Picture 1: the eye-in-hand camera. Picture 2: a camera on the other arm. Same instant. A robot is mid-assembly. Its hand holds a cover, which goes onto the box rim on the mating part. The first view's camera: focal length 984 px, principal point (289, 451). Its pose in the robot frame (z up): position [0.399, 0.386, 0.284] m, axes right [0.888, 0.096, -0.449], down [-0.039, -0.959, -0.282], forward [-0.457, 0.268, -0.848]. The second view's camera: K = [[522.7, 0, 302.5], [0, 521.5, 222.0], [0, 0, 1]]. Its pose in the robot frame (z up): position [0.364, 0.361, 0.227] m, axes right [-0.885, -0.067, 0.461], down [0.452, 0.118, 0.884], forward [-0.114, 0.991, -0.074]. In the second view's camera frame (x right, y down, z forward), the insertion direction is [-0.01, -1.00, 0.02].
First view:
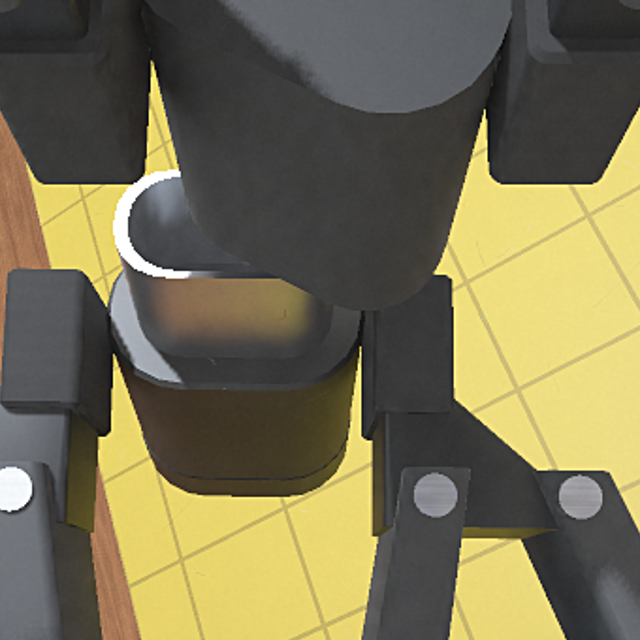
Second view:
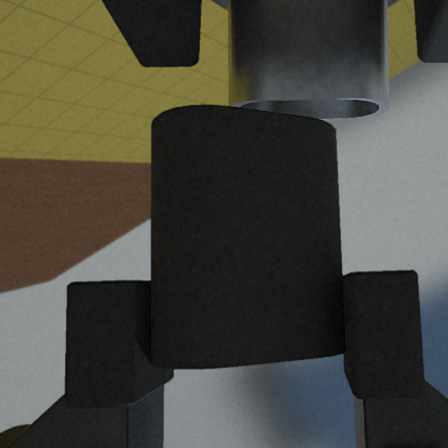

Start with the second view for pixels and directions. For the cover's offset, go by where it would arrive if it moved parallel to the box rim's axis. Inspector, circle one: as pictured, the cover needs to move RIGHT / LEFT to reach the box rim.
Right

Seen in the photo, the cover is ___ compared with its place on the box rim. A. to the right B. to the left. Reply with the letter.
B

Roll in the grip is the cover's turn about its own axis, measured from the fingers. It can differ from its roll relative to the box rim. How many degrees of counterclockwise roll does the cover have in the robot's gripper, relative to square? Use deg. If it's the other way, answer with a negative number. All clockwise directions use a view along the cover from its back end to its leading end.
-28

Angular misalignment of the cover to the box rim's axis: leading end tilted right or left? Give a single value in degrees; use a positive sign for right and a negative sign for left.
-1

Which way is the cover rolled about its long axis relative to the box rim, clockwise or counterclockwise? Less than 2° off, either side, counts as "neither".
clockwise

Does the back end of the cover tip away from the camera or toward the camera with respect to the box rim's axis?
toward

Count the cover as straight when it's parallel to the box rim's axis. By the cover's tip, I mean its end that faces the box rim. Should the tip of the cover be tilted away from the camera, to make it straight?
No

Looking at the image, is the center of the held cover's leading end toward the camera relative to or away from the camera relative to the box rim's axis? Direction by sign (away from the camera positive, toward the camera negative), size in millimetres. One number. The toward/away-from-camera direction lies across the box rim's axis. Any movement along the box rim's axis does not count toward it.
1
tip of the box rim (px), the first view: (227, 223)
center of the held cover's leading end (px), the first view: (315, 209)
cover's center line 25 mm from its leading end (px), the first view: (317, 48)
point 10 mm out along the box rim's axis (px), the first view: (221, 162)
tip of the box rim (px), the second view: (308, 110)
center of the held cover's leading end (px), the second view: (247, 128)
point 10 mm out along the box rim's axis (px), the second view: (309, 177)
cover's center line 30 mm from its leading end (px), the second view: (251, 334)
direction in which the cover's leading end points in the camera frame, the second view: [-0.03, -0.99, 0.13]
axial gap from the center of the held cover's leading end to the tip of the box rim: 3 mm
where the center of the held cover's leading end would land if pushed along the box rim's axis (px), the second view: (246, 111)
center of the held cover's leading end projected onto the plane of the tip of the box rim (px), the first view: (315, 224)

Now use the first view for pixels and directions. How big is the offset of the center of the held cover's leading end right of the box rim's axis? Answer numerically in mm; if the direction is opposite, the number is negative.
9
